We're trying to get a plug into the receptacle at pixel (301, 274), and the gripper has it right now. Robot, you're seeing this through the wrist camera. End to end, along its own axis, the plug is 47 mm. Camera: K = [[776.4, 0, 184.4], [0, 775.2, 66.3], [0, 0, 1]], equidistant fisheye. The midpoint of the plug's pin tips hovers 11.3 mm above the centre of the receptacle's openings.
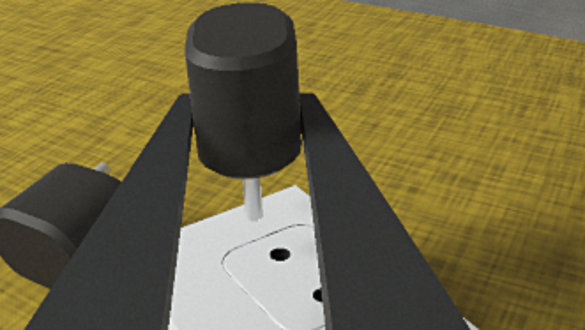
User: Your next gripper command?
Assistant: Swing the plug's top 2° to the right, pivoting on its tip. Twist it 31° anticlockwise, as seen from its top. Shift the plug 11.6 mm to the right and 18.4 mm nearer to the camera. Then push it straight in.
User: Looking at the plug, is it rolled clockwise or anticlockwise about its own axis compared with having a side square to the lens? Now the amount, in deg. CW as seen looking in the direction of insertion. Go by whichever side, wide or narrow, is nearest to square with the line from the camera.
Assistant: Clockwise, 2°
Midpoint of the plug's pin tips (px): (254, 195)
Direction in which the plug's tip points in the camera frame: [0.11, 0.89, 0.43]
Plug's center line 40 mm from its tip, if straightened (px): (248, 52)
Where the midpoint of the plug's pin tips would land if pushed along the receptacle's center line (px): (255, 230)
